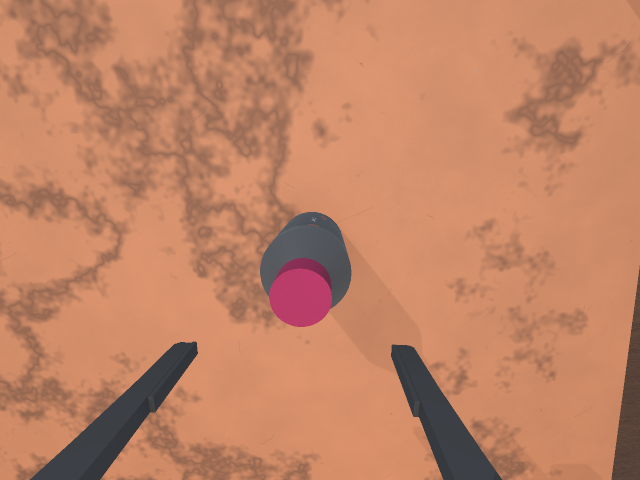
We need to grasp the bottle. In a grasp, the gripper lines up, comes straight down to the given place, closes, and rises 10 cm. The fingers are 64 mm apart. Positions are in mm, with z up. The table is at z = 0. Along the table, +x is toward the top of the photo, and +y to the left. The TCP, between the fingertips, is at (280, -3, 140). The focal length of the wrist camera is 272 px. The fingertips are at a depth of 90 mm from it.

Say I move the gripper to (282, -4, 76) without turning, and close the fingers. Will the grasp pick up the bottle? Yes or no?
Yes

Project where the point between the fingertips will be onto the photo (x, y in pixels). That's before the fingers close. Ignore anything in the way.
(307, 275)

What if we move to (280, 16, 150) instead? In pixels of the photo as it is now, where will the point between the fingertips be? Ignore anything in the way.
(225, 368)

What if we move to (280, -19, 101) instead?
(337, 298)

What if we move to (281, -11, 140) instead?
(318, 347)

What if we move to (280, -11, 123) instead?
(320, 322)
